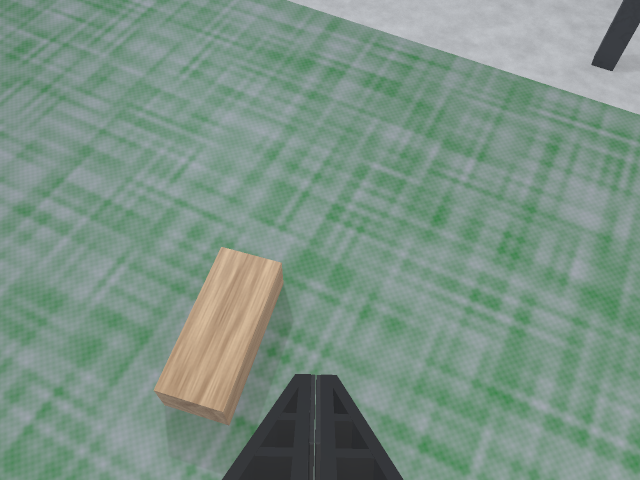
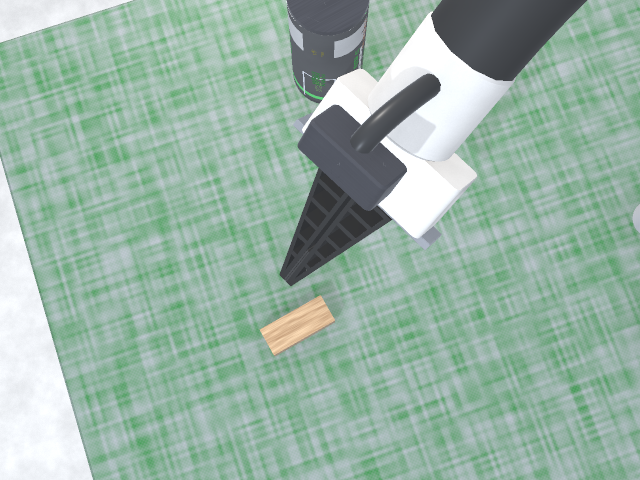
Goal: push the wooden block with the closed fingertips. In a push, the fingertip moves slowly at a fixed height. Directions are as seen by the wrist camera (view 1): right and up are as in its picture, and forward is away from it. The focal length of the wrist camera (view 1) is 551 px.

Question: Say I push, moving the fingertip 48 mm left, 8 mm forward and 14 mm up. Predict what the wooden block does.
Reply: It slides, and turns clockwise by about 60° (seen from above).

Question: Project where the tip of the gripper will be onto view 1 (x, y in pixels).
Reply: (158, 344)

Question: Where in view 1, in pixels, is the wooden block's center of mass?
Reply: (225, 331)
